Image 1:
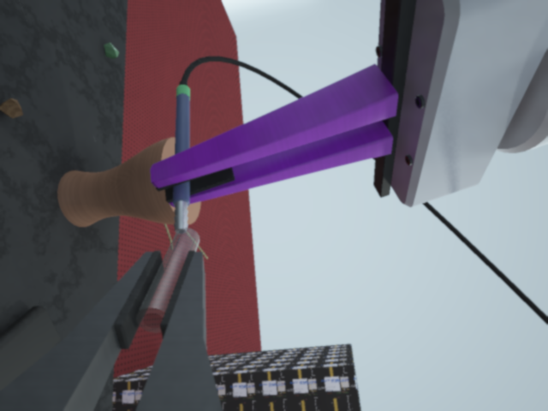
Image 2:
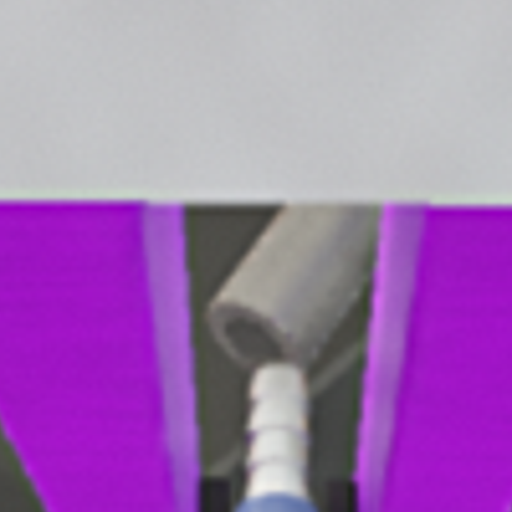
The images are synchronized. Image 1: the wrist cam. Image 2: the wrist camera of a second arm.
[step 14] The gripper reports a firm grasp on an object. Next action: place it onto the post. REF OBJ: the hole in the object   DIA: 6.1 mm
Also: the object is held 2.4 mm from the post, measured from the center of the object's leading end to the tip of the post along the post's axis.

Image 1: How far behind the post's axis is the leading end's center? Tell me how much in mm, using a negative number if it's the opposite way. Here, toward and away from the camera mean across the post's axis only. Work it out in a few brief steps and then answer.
Image 1: leading end at (187, 237), post at (180, 231)
Image 2: leading end at (254, 343), post at (279, 379)
Let g be the gap along the axis, d the offset away from image 1's camera, and s the offset to the right in image 1
s ≈ 2.7 mm
In image 1 it looks 2.7 mm out along the axis: 0.86 g + 0.51 d - 0.01 s = 2.7
In image 2 it looks -2.2 mm across the axis (right is positive): -0.91 d - 0.41 s = -2.2
Solving: g = 2.5 mm, d = 1.2 mm
Answer: 1.2

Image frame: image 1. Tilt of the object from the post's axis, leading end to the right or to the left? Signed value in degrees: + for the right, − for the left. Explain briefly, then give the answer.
Leading end at (187, 237)
30 mm back along its center line: (167, 287)
If it were straight, that would be at (187, 311)
The difference has a component of 19.9 px to the left
At about 3.03 px/mm, that's 19.9 / 3.03 = 6.6 mm
Its tail end leans asin(6.6 / 30) = 13° that way, so its leading end points to the right
Answer: 13

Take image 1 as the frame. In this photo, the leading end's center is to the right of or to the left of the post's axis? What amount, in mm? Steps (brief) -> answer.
Leading end at (187, 237), post at (180, 231)
Gap along the axis ≈ 2.4 mm
Pushed straight on, it lands at (187, 232)
Its miss has a component of 6.9 px to the right
Scale that way ≈ 2.53 px/mm
Offset = 6.9 / 2.53 = 2.7 mm
Answer: 2.7 mm right

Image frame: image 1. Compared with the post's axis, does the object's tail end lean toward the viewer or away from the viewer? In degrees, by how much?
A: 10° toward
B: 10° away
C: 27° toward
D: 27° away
C
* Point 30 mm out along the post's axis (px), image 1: (179, 303)
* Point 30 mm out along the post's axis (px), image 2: (283, 113)
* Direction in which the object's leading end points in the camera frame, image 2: [-0.52, 0.78, -0.36]
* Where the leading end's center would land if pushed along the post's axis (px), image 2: (254, 366)
